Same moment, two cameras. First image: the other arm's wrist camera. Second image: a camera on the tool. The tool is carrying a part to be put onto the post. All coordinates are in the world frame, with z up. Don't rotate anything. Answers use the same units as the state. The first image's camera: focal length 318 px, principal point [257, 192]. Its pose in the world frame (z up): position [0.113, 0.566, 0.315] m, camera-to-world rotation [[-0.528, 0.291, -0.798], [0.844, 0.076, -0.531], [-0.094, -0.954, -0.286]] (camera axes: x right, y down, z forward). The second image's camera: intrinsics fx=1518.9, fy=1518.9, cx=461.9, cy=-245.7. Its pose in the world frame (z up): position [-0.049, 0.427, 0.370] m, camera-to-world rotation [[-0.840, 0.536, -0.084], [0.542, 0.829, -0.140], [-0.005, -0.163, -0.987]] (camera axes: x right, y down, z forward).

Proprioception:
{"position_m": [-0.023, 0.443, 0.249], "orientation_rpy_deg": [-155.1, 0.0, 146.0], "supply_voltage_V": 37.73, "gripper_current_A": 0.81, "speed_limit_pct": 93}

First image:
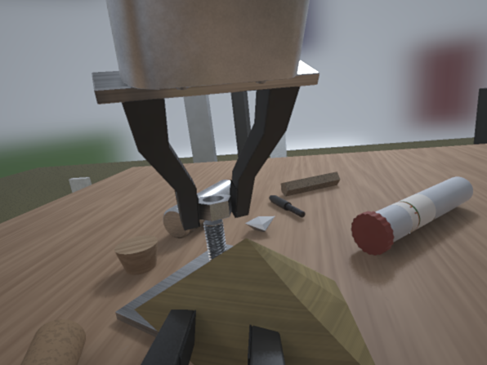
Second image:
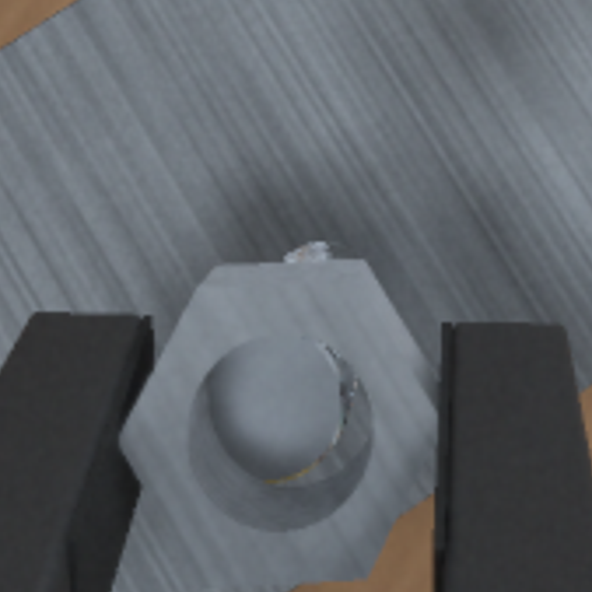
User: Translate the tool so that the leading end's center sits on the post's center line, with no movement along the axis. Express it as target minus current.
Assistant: [0.003, 0.000, 0.000]
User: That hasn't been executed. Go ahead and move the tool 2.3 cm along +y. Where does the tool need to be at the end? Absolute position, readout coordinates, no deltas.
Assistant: [-0.023, 0.466, 0.249]
